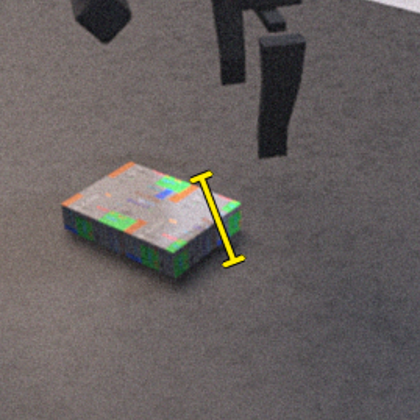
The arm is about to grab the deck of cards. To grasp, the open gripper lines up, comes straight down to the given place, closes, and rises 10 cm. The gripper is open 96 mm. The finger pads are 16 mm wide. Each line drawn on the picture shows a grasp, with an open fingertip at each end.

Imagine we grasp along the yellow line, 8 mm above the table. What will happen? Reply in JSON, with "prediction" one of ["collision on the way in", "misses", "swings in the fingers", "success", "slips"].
{"prediction": "slips"}
